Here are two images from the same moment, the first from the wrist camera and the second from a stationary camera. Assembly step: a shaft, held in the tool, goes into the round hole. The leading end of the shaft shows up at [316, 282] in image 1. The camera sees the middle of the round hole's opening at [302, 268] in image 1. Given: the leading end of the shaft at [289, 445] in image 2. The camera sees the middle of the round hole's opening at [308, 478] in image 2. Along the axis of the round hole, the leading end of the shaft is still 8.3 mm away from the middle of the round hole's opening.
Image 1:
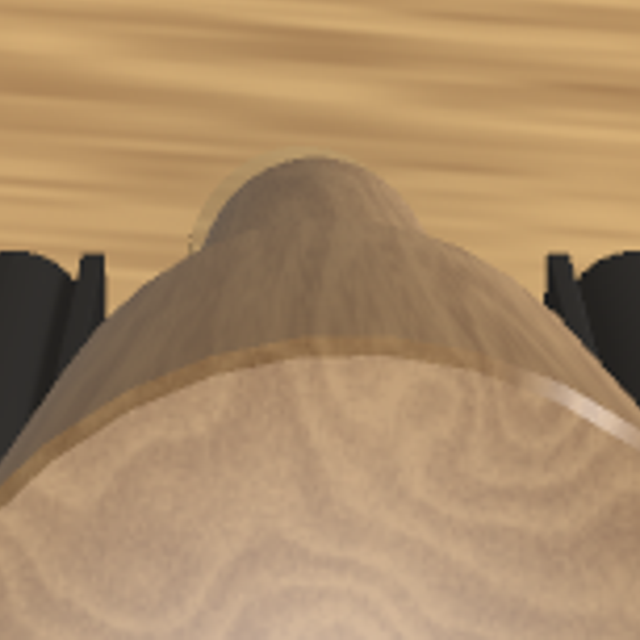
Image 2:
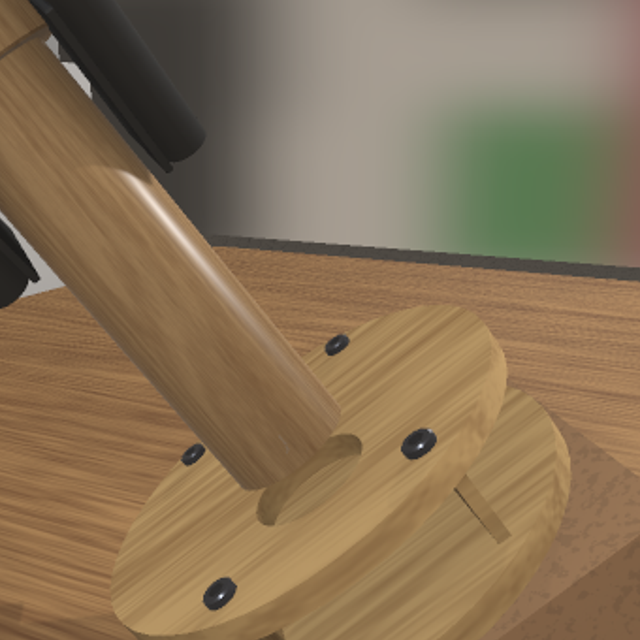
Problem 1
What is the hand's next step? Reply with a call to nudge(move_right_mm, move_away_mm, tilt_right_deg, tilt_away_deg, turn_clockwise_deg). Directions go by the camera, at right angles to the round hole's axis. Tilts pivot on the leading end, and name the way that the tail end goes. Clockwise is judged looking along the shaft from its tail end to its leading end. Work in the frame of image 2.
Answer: nudge(-1.4, 0.0, 1, -2, 0)
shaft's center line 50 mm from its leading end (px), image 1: [322, 390]
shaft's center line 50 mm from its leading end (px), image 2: [129, 254]
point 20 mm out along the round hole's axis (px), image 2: [249, 406]
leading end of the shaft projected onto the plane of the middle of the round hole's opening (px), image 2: [313, 474]
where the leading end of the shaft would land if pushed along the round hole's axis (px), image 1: [314, 267]
